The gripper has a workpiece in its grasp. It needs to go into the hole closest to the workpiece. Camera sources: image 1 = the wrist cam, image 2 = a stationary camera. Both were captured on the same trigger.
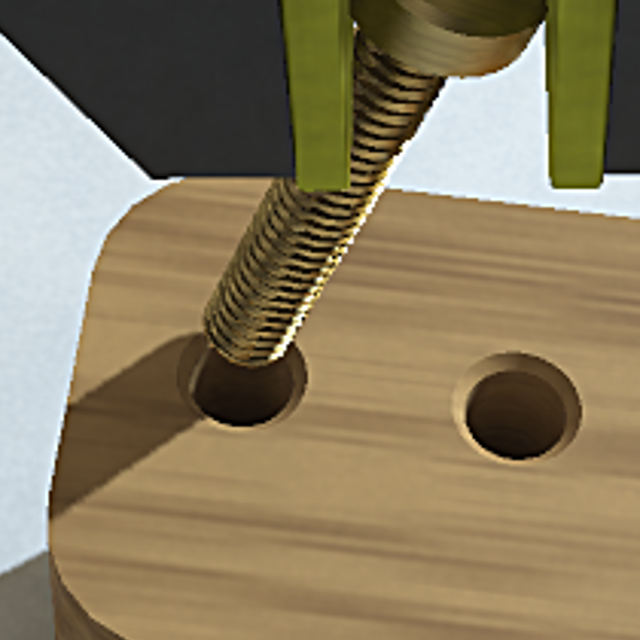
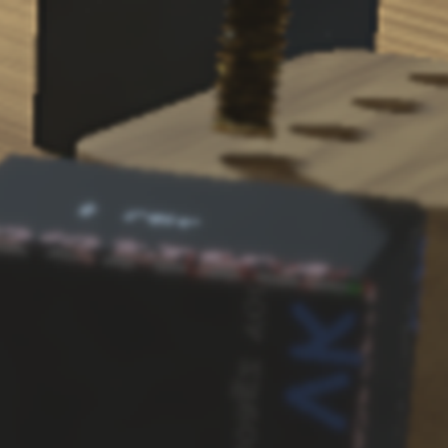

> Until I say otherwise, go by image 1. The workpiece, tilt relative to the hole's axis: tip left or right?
Left

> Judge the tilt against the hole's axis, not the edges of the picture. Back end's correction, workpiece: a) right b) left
b

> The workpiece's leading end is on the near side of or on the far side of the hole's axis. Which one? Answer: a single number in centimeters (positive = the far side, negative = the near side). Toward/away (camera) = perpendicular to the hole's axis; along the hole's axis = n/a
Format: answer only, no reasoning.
0.18
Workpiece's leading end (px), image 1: x=245, y=329
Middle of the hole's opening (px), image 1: x=242, y=375
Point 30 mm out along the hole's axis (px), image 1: x=259, y=21
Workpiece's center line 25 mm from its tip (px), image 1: x=402, y=50
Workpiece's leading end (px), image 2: x=242, y=134
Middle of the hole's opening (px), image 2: x=266, y=162
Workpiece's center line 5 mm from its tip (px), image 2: x=251, y=61
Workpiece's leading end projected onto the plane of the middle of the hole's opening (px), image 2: x=241, y=158
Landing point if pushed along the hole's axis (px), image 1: x=244, y=346

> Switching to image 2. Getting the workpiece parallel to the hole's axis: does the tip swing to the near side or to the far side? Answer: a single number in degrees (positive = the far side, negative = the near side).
15

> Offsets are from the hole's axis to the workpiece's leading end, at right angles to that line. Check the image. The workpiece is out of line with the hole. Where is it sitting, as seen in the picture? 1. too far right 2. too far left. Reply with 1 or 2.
2

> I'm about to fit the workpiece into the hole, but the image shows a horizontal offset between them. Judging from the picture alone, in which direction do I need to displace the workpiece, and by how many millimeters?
Right, 1.8 mm.
